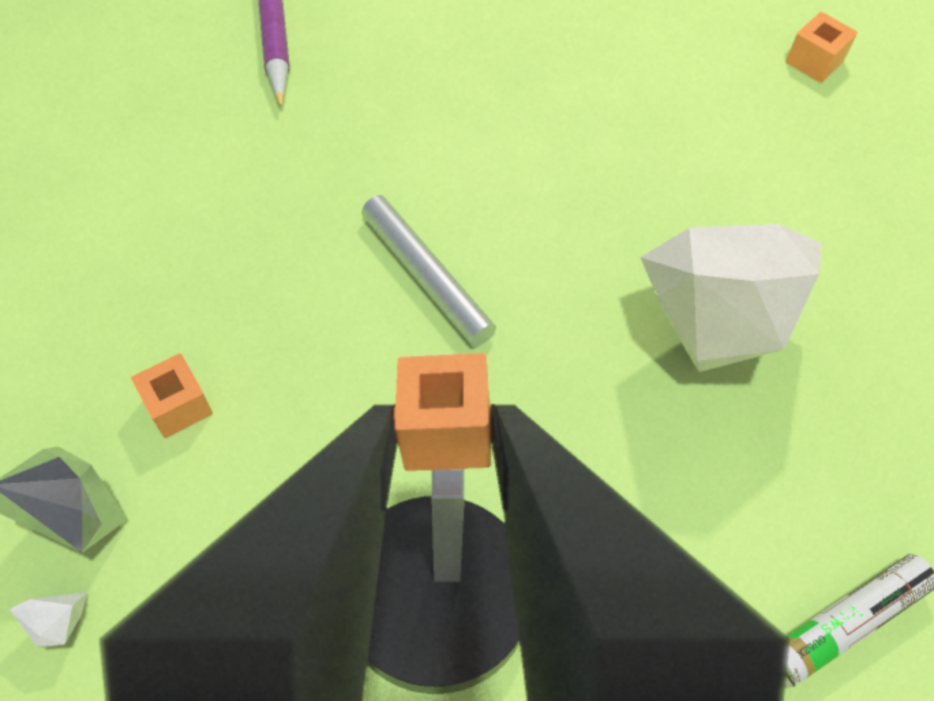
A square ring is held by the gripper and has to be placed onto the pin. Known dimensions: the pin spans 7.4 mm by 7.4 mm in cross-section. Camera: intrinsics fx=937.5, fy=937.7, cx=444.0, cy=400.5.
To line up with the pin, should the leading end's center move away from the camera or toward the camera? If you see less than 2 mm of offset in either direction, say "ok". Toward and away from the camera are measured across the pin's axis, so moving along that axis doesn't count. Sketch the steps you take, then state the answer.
Leading end at (447, 433), pin at (447, 482)
Gap along the axis ≈ 25.4 mm
Pushed straight on, it lands at (447, 482)
Its miss has a component of 0.0 px toward the camera
Scale that way ≈ 4.1 px/mm
Offset = 0.0 / 4.1 = 0.0 mm
So: ok

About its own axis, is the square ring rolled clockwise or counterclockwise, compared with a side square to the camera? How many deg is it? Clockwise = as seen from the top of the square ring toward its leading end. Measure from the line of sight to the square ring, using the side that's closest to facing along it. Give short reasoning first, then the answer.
Across its leading end, its midline runs from (404, 435) to (490, 432)
Square to the camera, that would run from (405, 440) to (490, 427)
So it's rolled about 7° clockwise
So: 7 degrees clockwise

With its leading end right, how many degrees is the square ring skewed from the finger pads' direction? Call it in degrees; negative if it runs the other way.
5

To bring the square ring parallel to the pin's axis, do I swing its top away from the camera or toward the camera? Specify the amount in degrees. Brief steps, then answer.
Leading end at (447, 433)
10 mm back along its center line: (443, 404)
If it were straight, that would be at (447, 411)
The difference has a component of 7.4 px away from the camera
At about 4.62 px/mm, that's 7.4 / 4.62 = 1.6 mm
Its top leans asin(1.6 / 10) = 9° that way, so its leading end points toward the camera
So: 9 degrees toward

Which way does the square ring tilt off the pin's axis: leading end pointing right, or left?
Right

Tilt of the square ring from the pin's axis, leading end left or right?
Right
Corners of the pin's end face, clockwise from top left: (434, 469), (461, 469), (461, 494), (434, 494)
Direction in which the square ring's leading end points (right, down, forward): [0.09, 0.60, 0.80]
